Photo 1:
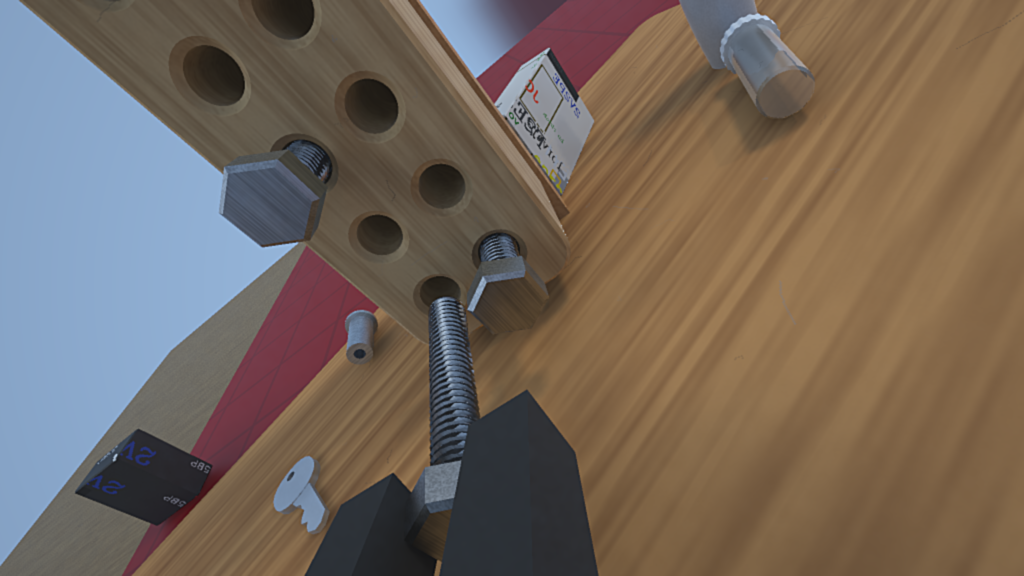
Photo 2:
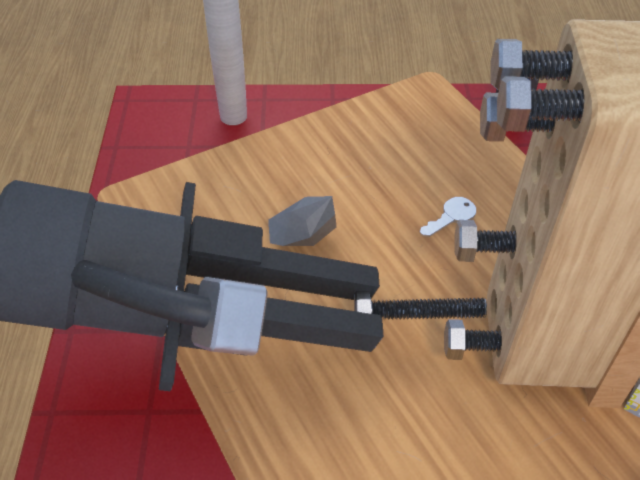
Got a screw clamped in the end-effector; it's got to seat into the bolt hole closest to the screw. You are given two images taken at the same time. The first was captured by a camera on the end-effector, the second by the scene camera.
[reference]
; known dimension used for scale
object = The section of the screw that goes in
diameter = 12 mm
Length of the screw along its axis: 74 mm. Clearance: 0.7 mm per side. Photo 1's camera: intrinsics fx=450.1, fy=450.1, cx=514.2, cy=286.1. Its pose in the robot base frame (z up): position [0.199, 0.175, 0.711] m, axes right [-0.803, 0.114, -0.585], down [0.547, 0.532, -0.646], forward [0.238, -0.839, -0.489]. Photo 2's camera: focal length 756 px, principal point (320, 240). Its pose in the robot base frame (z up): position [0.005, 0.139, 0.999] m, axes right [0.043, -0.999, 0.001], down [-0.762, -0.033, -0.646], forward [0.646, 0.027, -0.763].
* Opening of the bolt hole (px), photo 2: (493, 304)
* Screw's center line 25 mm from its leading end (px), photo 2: (440, 308)
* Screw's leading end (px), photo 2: (485, 307)
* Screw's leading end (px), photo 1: (447, 311)
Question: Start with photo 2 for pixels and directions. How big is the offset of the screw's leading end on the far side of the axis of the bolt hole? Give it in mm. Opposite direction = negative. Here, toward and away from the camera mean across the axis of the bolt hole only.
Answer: +2.8
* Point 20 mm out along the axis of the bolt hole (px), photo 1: (438, 335)
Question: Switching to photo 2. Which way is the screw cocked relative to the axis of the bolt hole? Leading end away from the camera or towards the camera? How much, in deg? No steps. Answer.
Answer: 1° away
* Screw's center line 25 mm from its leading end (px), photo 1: (450, 361)
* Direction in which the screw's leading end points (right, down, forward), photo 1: [-0.17, -0.51, 0.85]
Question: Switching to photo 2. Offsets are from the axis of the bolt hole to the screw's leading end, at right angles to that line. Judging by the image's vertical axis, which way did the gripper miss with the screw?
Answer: Down
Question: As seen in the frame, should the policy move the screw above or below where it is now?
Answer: Above
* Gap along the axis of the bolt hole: 4.2 mm
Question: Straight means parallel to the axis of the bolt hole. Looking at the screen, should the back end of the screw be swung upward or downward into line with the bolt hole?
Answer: upward
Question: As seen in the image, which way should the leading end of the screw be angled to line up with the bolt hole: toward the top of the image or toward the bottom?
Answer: bottom
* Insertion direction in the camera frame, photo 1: [-0.11, -0.53, 0.84]
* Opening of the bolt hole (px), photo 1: (440, 296)
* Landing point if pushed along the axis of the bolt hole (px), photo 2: (492, 308)
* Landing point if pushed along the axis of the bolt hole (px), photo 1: (447, 303)
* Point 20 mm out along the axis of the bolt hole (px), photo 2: (457, 303)
